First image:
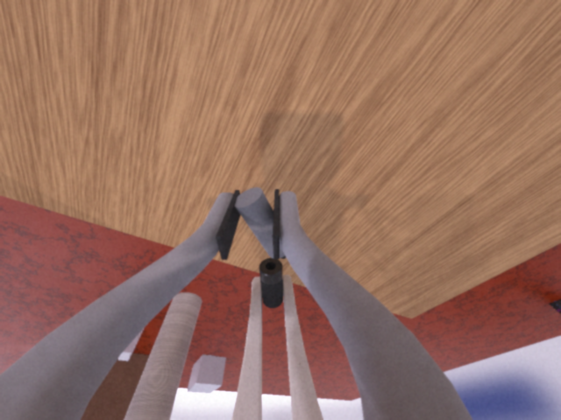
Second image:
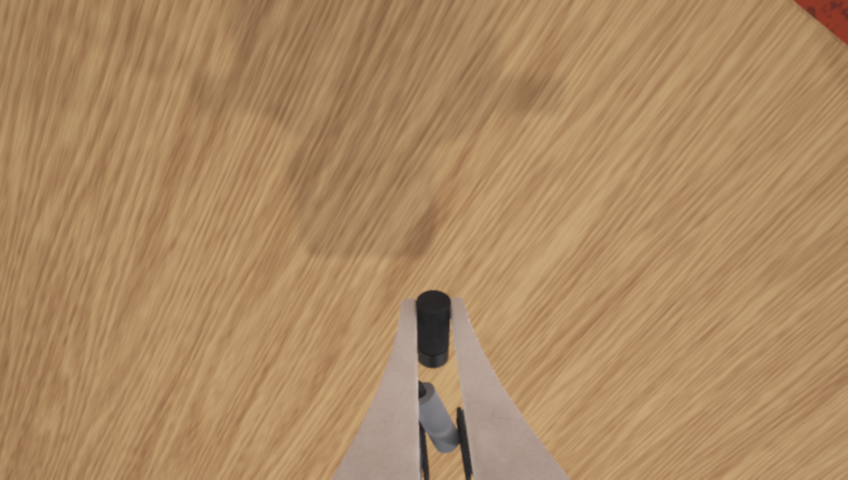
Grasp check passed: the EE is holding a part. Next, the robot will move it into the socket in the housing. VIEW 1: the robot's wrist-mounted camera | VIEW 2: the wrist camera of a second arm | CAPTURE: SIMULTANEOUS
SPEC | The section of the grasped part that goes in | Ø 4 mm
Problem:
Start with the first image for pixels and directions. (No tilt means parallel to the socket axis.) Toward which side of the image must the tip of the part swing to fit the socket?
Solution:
Left

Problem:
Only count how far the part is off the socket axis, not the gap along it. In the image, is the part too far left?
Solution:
No

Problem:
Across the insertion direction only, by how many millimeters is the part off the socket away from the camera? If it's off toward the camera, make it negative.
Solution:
-3.0 mm

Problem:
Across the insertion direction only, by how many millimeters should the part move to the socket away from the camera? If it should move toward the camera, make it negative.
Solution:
+3.0 mm

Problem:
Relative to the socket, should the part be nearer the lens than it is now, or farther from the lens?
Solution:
Farther

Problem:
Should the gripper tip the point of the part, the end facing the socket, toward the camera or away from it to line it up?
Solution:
Toward the camera

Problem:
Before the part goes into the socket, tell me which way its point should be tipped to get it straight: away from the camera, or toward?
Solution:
Toward
